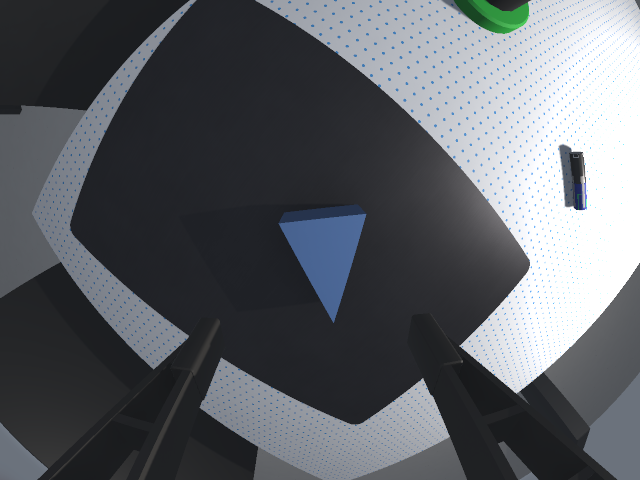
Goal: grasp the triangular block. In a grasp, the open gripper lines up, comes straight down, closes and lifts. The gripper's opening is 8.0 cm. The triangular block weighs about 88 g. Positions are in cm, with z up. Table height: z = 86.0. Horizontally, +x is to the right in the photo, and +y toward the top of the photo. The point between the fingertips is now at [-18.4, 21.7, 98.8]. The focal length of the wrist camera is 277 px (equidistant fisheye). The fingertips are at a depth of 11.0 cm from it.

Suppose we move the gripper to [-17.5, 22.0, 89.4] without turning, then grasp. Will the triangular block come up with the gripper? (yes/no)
yes

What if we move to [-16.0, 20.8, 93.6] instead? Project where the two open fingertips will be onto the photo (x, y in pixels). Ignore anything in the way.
[288, 295] and [417, 290]

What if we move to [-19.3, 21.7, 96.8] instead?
[216, 308] and [379, 307]

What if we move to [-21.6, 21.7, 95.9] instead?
[182, 298] and [329, 300]

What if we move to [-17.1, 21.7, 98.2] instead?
[253, 326] and [430, 320]

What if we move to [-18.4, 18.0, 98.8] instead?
[236, 390] and [396, 387]

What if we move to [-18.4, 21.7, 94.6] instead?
[243, 289] and [386, 286]

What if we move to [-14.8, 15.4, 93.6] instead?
[308, 362] and [419, 354]

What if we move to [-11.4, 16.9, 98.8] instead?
[373, 404] and [499, 380]
